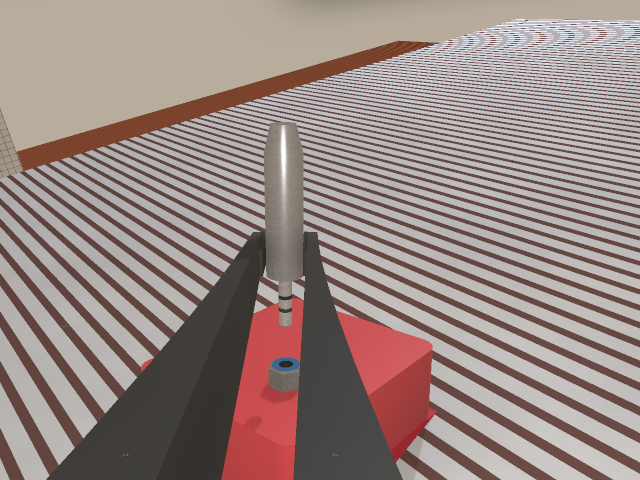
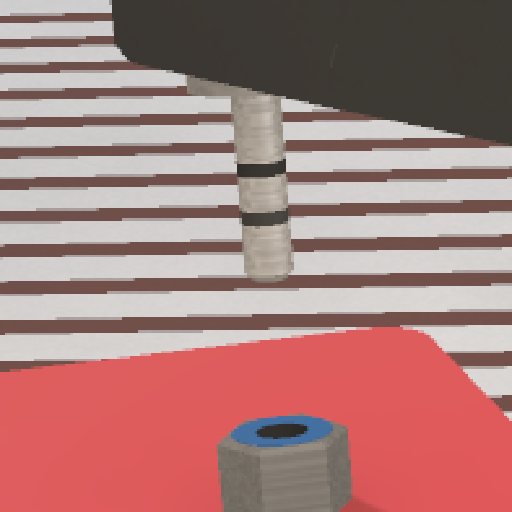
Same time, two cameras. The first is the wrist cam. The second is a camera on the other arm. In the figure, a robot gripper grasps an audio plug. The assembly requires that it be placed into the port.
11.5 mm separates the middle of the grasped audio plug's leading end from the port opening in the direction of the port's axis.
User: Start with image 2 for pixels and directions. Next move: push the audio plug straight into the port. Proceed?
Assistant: Yes. It's lined up and straight, so push it straight in.
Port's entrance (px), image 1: (285, 364)
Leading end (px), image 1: (285, 324)
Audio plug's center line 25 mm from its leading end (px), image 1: (284, 233)
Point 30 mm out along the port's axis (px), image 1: (284, 258)
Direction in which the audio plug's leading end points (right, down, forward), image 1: [0.00, 0.95, 0.30]
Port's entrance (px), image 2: (282, 431)
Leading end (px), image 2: (269, 278)
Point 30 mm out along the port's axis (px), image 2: (249, 22)
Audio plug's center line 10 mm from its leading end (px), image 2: (259, 141)
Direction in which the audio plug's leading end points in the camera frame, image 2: [0.07, 0.96, 0.28]
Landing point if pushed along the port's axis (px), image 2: (281, 430)
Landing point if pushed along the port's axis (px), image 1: (286, 364)
